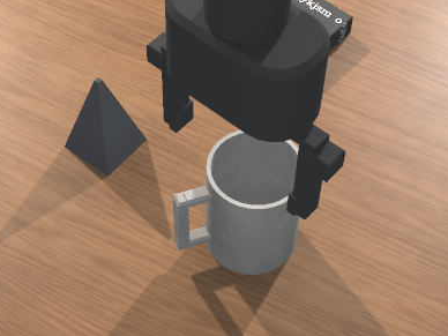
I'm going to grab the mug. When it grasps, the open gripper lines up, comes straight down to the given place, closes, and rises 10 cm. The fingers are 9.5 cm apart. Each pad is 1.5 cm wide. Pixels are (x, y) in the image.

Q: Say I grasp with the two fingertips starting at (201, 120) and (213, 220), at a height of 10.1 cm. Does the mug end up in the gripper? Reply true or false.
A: false
